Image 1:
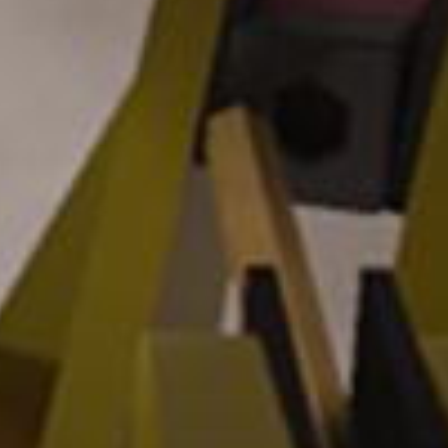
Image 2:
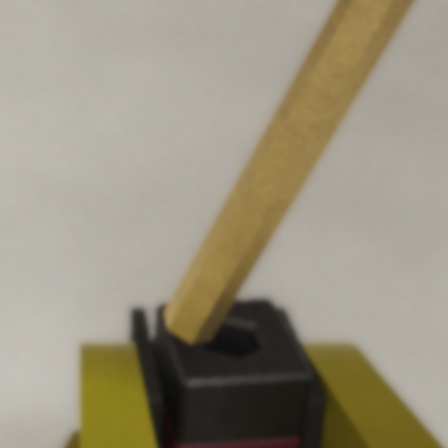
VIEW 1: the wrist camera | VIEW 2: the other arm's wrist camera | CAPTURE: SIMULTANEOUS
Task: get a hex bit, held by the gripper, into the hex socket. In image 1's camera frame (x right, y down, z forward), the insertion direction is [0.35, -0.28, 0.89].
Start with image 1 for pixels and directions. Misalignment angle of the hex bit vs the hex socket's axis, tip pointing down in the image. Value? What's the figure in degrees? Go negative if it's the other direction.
-6.1
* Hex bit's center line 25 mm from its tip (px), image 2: (342, 57)
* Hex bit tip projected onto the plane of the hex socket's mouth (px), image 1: (243, 127)
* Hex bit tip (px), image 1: (237, 134)
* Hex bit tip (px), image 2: (185, 328)
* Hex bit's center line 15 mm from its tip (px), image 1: (262, 239)
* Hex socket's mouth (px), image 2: (230, 335)
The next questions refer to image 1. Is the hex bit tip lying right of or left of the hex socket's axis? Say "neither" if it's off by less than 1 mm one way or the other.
Left
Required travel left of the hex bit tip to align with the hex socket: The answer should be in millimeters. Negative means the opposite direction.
-4
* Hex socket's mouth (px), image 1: (307, 122)
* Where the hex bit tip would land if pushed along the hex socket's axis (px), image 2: (184, 344)
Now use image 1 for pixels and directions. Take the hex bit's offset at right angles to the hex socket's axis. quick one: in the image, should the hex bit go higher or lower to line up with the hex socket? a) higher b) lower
a
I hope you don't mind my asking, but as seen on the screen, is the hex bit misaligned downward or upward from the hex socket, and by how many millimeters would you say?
Downward, 1 mm
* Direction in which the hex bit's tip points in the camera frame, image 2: [-0.36, 0.77, 0.53]
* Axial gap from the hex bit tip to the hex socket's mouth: 2 mm
